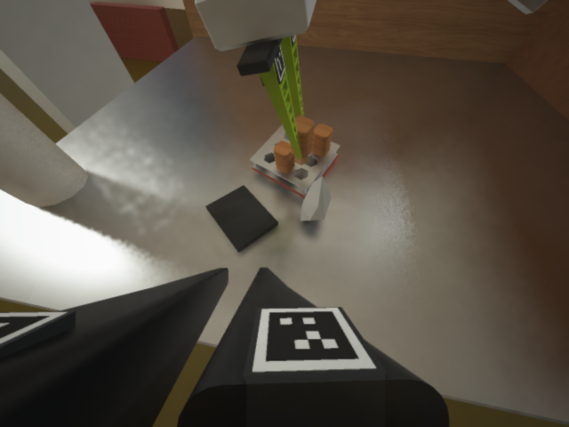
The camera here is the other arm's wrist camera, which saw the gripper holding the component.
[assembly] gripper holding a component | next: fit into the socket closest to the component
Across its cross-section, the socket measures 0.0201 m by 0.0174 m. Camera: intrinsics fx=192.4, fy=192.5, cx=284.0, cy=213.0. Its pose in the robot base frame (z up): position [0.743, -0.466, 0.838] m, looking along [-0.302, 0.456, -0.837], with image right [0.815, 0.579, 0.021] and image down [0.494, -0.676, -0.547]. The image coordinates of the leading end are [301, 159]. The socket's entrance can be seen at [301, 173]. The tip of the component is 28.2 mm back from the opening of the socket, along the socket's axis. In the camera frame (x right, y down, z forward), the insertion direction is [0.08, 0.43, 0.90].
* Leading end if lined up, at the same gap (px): [301, 159]

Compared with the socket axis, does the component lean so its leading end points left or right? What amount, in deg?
0°

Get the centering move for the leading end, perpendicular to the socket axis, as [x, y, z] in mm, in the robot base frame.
[-0.1, 0.1, 0.0]
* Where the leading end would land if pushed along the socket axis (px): [301, 173]

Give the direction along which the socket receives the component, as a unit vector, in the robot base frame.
[0.00, 0.17, -0.99]
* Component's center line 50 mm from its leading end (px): [301, 125]
